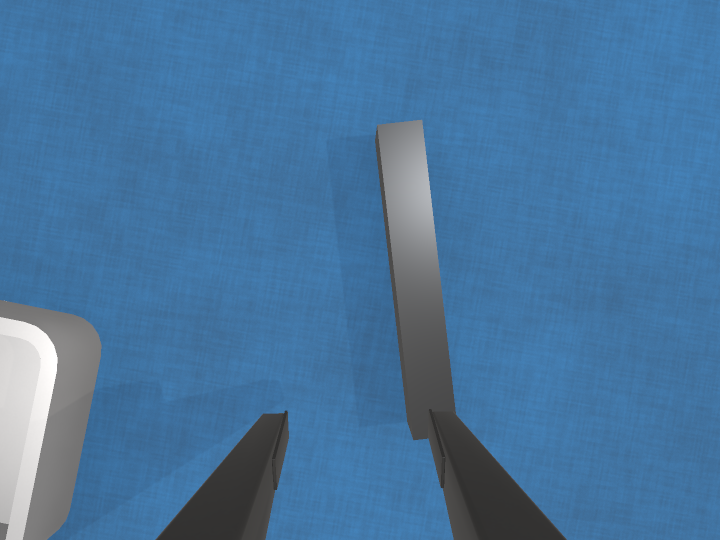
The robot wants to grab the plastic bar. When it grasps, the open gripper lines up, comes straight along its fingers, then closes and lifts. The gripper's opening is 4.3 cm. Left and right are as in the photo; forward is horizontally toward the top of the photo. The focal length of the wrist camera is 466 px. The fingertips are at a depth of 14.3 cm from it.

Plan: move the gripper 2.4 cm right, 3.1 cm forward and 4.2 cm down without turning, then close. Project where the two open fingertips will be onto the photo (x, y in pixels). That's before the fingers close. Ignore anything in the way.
(363, 312) and (471, 311)

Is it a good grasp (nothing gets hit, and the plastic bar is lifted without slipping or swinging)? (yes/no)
yes
